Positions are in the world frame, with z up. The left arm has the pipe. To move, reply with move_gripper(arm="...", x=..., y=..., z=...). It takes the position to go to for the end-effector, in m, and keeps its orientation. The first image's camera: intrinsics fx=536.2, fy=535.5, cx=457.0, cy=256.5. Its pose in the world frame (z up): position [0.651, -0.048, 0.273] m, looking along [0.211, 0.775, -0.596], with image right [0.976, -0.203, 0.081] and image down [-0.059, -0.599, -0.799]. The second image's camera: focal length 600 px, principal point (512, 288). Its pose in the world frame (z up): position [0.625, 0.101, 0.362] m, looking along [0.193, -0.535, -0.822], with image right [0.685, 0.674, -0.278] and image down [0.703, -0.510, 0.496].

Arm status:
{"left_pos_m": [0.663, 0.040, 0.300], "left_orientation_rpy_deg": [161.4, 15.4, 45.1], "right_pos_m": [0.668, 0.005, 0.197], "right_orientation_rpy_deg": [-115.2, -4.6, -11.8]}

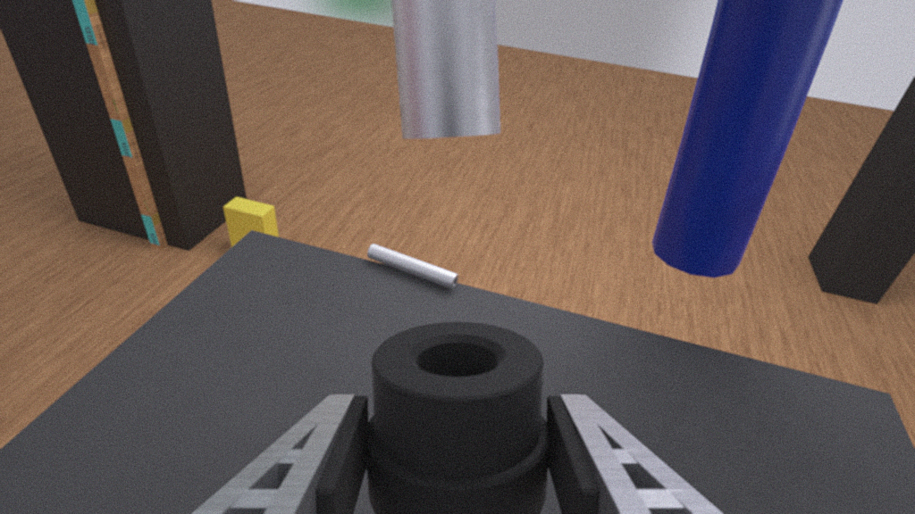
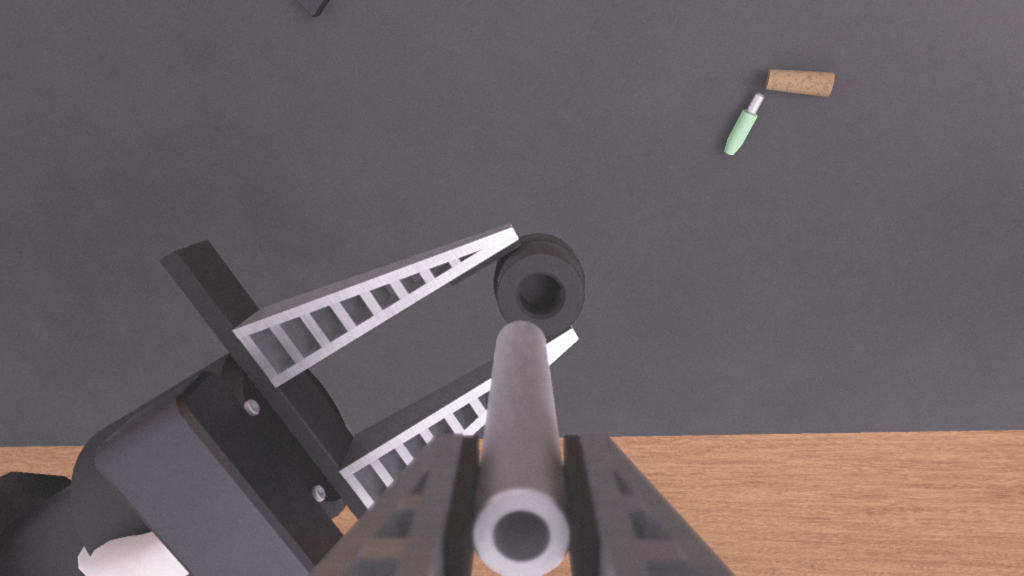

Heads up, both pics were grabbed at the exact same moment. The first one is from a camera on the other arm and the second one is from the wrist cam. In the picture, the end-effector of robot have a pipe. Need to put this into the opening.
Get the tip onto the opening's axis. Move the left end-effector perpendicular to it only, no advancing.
move_gripper(arm="left", x=0.665, y=0.046, z=0.298)
